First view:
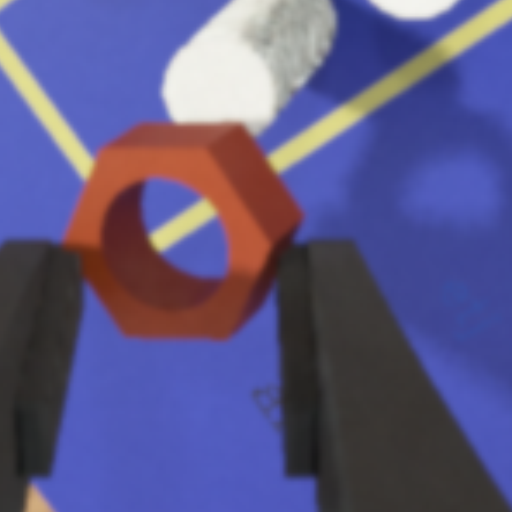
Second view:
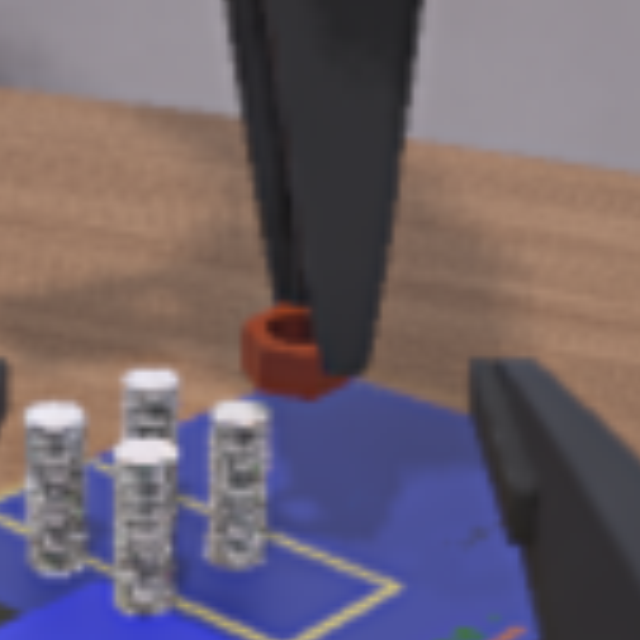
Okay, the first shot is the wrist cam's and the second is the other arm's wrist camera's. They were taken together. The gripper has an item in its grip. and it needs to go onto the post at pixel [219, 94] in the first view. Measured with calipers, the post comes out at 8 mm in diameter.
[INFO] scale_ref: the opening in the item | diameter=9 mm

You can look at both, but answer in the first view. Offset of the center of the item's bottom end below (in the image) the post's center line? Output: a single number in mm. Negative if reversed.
7.0
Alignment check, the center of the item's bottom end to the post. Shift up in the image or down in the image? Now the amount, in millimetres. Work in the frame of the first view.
up, 7.0 mm
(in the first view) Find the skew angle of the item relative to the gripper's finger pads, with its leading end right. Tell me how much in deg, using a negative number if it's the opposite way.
21
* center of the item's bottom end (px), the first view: (203, 213)
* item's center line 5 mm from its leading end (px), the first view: (174, 236)
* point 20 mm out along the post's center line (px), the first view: (138, 179)
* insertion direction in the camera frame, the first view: [0.23, -0.35, 0.91]
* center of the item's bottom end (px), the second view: (294, 375)
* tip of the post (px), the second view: (241, 410)
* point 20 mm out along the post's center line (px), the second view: (247, 265)
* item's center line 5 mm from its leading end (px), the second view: (298, 342)
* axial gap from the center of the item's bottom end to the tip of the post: 4.6 mm
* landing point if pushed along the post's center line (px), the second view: (293, 407)
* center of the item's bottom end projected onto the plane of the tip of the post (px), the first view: (220, 193)
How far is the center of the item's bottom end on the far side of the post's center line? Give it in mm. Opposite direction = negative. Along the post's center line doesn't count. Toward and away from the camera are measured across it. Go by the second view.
1.8
